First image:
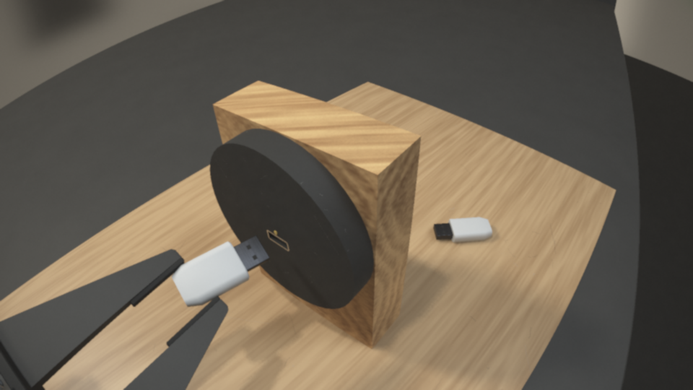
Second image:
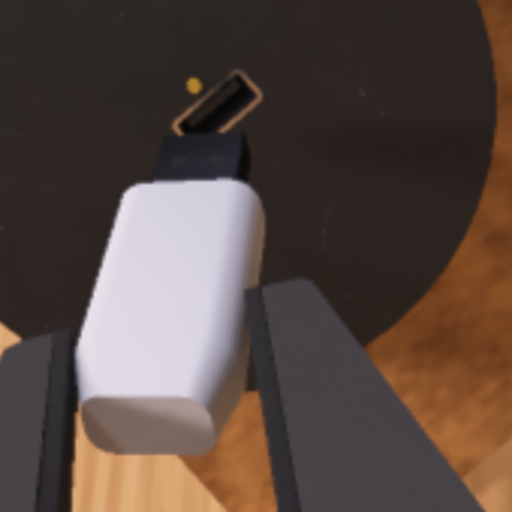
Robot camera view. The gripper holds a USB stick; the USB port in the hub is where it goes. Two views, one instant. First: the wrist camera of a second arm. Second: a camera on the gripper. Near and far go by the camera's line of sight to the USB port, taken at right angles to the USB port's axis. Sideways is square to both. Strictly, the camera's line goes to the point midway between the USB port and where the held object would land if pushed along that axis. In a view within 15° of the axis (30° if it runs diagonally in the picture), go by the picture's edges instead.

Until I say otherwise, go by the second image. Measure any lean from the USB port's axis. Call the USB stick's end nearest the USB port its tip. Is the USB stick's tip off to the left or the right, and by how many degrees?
The right, 12°
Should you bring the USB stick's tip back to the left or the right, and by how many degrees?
The left, 12°
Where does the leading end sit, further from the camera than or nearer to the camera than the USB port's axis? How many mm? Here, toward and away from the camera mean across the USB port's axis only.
Further, 0.6 mm
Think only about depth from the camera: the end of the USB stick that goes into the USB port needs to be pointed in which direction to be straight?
Away from the camera
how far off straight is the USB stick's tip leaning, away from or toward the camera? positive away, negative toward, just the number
-7°
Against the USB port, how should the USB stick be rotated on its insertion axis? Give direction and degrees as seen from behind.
Anticlockwise 29°
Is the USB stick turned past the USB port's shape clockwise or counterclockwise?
clockwise
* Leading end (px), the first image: (262, 247)
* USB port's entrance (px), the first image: (277, 240)
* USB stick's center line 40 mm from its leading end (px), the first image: (182, 290)
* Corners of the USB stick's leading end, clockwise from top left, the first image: (256, 234), (270, 257), (268, 260), (255, 238)
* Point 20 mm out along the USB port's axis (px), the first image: (245, 268)
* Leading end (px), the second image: (207, 146)
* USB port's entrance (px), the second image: (217, 110)
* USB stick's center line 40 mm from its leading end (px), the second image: (149, 411)
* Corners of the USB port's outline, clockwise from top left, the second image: (175, 125), (237, 72), (259, 96), (197, 149)
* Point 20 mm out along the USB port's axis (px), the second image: (225, 196)
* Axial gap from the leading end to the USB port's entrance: 7.7 mm
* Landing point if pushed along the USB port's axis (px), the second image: (205, 115)
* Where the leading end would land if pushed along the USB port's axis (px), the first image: (274, 237)
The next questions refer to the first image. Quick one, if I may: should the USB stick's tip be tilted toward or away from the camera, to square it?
Away
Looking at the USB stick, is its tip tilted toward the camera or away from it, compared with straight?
toward
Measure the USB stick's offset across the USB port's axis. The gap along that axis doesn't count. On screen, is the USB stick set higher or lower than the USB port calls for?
higher
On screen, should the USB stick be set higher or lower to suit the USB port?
lower
